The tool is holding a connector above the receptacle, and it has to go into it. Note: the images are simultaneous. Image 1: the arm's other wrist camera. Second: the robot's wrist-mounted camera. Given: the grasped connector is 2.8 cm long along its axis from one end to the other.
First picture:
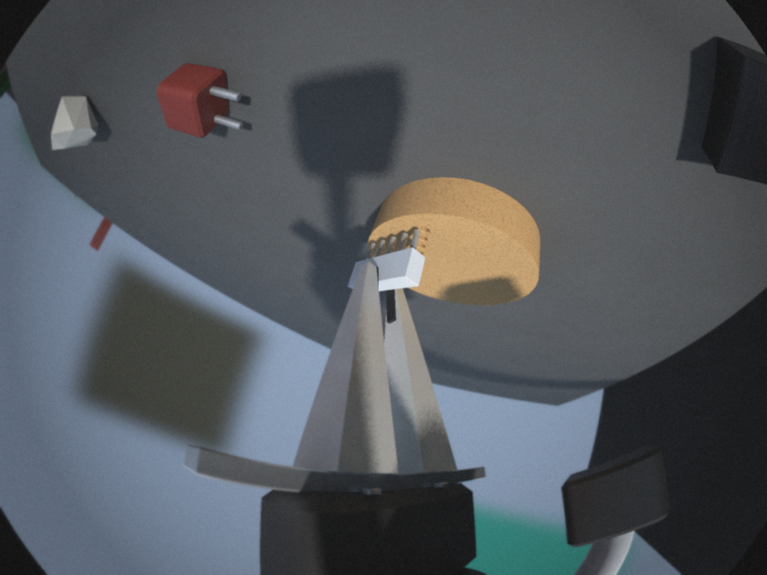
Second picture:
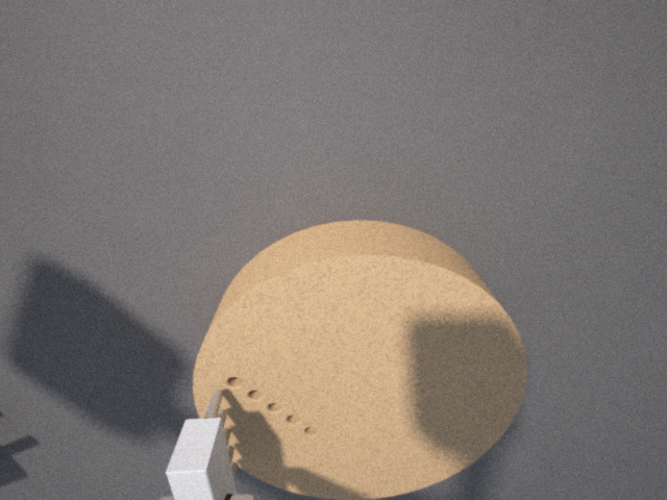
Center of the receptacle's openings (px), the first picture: (421, 246)
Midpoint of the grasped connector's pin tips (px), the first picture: (393, 238)
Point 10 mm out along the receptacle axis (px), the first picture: (416, 262)
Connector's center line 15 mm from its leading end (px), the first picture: (386, 263)
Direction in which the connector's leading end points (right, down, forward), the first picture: [0.25, -0.90, 0.35]
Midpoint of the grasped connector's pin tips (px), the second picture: (226, 431)
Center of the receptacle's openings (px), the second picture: (274, 408)
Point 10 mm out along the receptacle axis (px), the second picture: (270, 436)
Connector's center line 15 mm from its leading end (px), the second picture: (214, 477)
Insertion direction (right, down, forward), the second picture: [-0.02, -0.44, 0.90]
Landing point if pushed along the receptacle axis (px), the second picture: (228, 421)
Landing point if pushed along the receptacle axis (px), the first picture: (395, 232)

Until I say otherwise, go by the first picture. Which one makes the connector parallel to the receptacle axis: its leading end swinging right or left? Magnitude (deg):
2° right

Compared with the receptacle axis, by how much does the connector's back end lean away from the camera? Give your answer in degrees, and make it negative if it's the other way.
-1

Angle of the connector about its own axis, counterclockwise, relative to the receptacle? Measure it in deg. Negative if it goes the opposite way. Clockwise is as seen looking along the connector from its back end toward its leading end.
-44

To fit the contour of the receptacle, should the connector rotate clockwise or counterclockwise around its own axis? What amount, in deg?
44° counterclockwise

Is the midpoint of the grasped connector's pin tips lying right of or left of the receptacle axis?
Left

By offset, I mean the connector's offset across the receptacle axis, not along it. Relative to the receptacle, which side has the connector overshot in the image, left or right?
Left

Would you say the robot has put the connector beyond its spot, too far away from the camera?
No

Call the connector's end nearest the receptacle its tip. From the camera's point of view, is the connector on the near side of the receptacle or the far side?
The near side.

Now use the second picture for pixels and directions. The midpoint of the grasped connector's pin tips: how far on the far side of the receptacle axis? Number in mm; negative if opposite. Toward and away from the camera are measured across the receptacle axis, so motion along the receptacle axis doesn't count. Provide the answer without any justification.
9

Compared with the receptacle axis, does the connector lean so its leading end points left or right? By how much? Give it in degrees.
1° left
